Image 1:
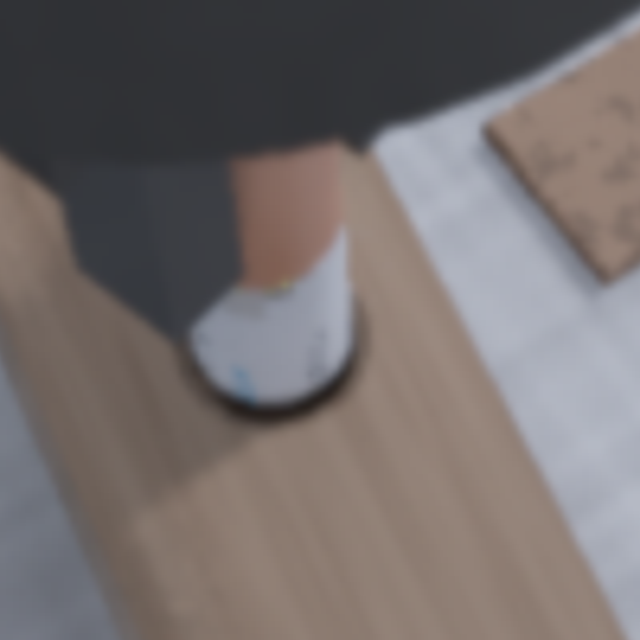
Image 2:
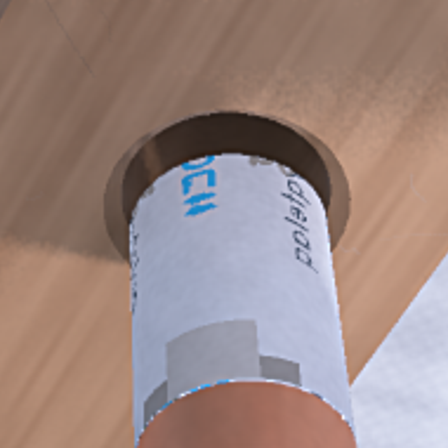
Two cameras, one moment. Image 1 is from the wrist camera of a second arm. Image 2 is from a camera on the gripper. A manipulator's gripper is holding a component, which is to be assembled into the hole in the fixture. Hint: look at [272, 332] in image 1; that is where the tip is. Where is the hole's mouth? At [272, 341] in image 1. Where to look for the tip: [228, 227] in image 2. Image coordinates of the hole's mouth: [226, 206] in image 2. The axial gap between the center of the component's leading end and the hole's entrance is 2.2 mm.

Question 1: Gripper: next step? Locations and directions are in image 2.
It's lined up and straight, so guide it straight in.
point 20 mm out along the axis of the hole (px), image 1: [259, 239]
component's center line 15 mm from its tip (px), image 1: [262, 254]
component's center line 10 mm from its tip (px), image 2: [235, 326]
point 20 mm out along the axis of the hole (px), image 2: [240, 410]
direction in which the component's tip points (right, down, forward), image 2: [-0.01, -0.51, 0.86]
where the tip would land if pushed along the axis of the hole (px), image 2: [226, 207]
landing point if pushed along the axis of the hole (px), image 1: [273, 342]

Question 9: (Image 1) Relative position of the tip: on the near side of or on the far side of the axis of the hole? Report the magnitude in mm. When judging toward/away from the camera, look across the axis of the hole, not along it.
0.1 mm to the near side
